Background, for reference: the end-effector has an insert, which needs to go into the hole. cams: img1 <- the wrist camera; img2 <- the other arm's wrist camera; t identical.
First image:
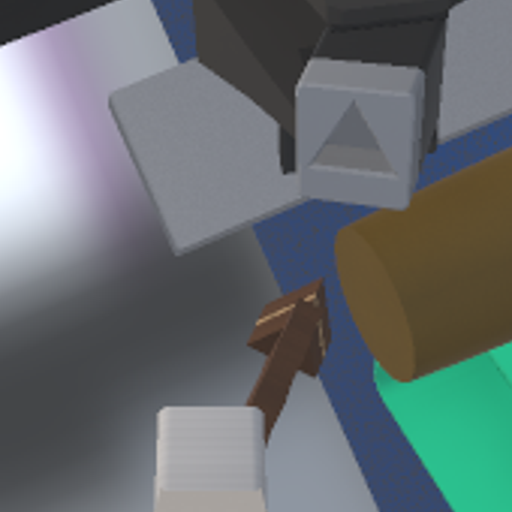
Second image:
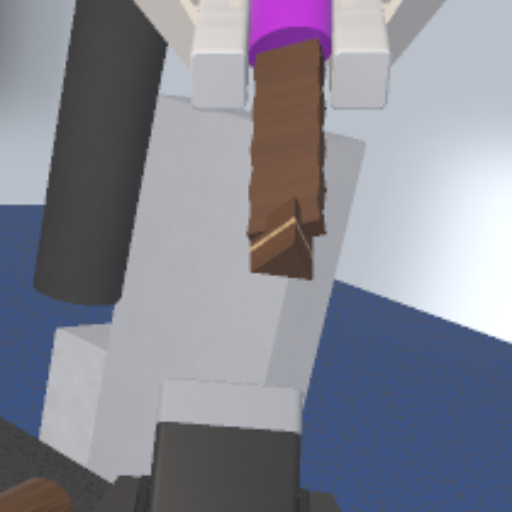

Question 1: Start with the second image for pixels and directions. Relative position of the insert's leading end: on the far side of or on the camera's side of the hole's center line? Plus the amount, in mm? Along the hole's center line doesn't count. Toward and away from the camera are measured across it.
0 mm
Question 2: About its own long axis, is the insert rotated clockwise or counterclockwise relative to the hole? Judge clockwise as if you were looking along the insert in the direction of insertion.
clockwise
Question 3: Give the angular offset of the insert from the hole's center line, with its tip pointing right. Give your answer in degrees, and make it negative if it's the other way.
1
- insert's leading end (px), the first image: [307, 305]
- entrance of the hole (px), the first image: [353, 149]
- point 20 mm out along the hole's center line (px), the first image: [318, 231]
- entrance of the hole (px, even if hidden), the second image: [229, 412]
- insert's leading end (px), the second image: [285, 265]
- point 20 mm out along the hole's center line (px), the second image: [237, 298]
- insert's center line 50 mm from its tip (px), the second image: [290, 36]
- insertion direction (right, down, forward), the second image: [-0.10, 0.86, -0.50]
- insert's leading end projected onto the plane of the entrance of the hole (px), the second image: [278, 417]
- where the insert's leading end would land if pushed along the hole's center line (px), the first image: [353, 190]
